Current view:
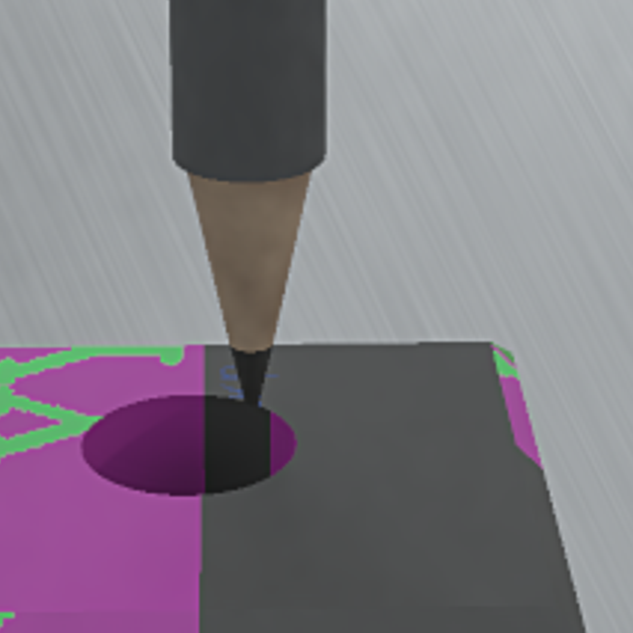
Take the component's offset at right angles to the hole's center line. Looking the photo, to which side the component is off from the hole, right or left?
Right
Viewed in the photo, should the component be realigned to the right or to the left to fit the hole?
Left
